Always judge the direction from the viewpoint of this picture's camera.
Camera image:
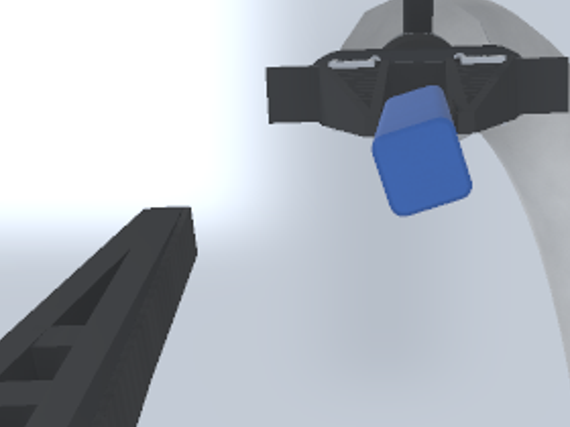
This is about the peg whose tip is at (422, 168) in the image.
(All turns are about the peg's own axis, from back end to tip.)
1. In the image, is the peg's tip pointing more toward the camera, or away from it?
toward
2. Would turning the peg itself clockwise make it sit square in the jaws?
yes
